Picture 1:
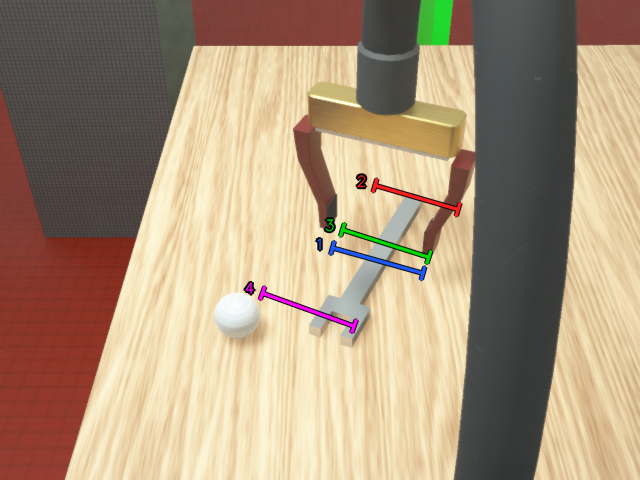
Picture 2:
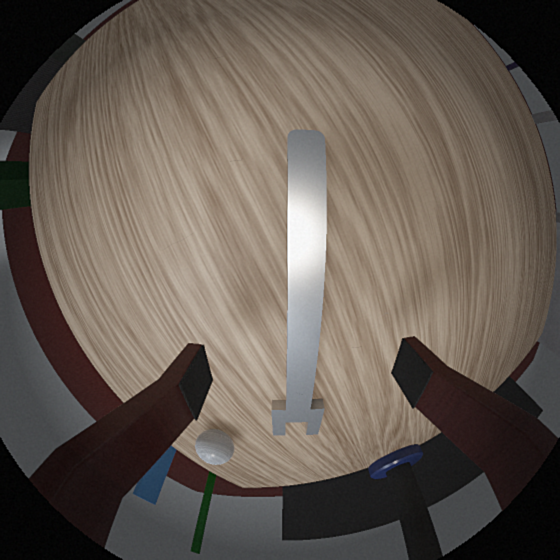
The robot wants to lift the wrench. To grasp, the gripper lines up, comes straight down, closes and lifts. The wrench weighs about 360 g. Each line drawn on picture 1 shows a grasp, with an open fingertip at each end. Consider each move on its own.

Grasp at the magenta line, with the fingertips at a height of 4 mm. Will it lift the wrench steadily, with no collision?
No

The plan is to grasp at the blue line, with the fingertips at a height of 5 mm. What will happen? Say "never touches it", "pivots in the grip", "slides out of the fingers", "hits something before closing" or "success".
success

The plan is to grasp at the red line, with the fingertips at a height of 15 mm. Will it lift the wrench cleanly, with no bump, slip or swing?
No
